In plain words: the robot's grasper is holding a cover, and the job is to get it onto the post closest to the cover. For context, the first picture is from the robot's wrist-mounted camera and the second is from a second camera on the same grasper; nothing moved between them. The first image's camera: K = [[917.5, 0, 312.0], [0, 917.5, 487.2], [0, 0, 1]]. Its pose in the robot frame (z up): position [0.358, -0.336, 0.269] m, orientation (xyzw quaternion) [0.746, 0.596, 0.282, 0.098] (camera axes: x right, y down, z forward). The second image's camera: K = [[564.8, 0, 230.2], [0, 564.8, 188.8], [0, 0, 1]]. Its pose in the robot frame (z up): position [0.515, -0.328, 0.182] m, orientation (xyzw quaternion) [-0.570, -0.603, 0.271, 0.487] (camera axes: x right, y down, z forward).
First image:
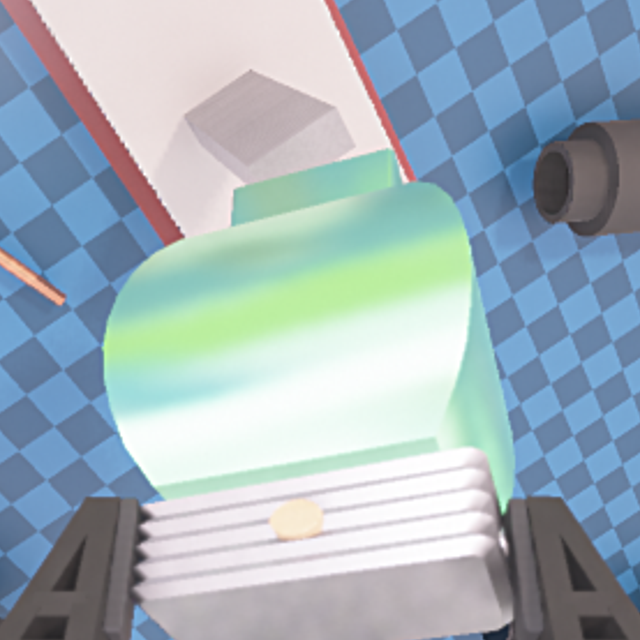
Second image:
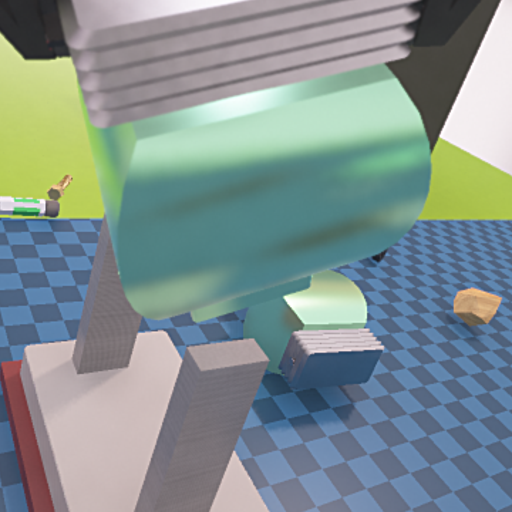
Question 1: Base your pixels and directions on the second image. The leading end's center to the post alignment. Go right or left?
right
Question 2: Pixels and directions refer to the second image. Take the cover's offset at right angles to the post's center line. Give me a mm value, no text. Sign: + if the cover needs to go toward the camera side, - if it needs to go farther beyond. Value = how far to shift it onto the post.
-4.1
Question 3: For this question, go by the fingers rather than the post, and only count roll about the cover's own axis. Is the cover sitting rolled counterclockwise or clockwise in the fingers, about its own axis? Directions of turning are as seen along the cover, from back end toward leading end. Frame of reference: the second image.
counterclockwise
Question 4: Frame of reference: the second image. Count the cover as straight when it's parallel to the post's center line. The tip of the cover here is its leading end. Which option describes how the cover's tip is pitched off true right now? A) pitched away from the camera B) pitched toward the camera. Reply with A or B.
A
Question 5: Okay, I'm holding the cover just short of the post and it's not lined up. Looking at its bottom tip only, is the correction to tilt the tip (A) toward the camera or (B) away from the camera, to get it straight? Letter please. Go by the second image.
A
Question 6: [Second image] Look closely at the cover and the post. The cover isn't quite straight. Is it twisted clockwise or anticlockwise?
clockwise
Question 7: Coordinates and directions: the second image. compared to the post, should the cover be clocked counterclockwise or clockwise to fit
counterclockwise
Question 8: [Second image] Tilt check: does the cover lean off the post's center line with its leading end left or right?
right
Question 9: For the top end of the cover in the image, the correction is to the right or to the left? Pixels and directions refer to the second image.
right
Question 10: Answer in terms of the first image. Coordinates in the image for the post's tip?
(302, 156)
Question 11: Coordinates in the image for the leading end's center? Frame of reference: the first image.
(324, 205)
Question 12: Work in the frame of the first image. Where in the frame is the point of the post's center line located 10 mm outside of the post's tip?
(318, 166)
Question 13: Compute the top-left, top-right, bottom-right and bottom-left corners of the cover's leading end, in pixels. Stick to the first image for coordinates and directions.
(230, 188), (392, 145), (414, 221), (263, 257)
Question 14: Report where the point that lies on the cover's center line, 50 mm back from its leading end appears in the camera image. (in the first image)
(325, 433)
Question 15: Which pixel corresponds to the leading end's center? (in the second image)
(242, 276)
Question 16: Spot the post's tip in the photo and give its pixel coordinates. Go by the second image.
(228, 353)
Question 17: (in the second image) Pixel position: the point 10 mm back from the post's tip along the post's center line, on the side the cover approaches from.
(239, 323)
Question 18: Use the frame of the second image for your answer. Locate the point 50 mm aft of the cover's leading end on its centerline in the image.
(238, 120)
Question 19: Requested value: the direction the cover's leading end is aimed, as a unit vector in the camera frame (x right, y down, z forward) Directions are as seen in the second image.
[0.03, 0.65, 0.76]
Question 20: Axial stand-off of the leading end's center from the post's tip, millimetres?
25.4 mm
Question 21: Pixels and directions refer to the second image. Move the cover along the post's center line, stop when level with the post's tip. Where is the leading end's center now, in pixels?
(214, 358)
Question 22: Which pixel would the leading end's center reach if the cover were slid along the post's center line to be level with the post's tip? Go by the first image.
(284, 175)
